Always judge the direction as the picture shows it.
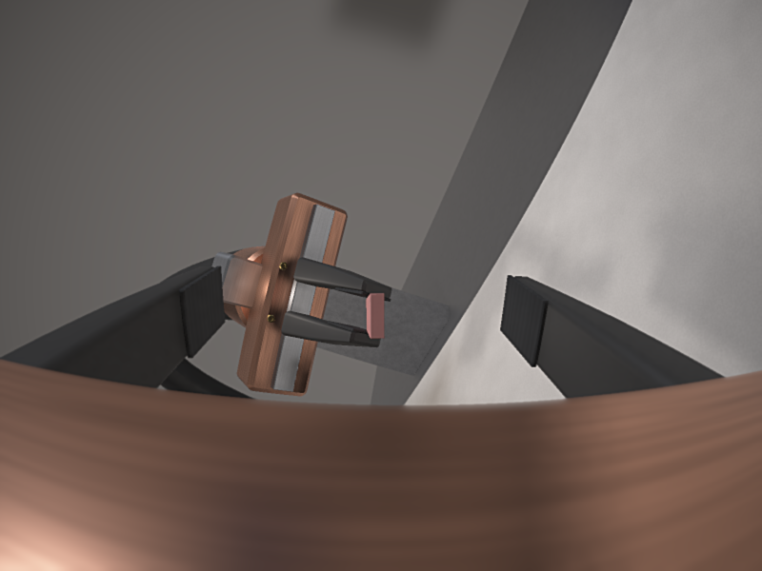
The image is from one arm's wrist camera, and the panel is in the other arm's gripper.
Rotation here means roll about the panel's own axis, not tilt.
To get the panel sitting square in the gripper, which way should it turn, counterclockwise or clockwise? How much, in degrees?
13° clockwise
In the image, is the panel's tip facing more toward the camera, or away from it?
Toward
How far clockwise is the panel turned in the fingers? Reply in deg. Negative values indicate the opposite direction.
-13
